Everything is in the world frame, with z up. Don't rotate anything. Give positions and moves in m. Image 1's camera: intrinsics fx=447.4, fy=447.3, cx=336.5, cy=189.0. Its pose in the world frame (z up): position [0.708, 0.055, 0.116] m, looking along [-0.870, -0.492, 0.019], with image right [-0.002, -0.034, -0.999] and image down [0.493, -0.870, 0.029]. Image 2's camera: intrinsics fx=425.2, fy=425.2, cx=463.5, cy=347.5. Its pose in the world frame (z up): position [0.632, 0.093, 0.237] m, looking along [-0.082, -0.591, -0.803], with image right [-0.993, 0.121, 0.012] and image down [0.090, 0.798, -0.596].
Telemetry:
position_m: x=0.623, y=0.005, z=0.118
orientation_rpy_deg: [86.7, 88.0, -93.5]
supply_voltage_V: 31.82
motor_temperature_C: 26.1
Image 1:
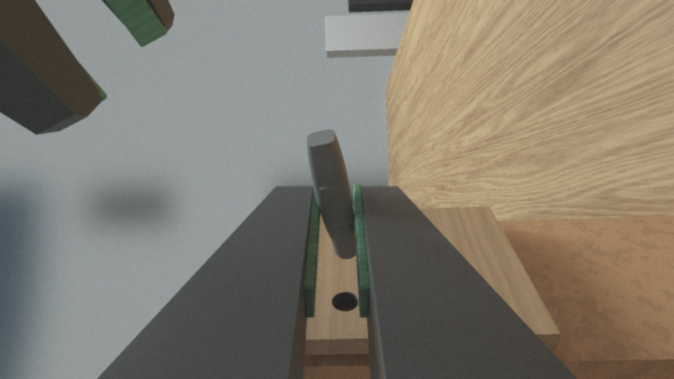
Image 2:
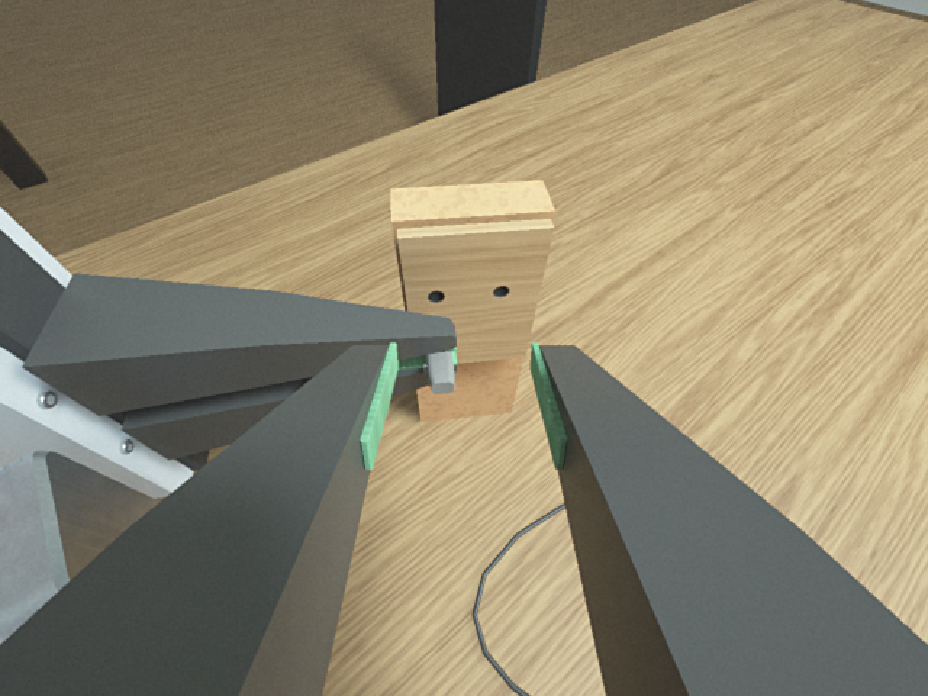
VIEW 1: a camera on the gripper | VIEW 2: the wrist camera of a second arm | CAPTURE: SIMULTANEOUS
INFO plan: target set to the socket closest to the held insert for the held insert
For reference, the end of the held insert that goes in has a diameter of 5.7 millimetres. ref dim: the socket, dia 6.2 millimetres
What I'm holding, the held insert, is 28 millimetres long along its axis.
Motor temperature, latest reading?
26.1 C

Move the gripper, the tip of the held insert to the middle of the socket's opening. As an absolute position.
x=0.621, y=-0.011, z=0.119
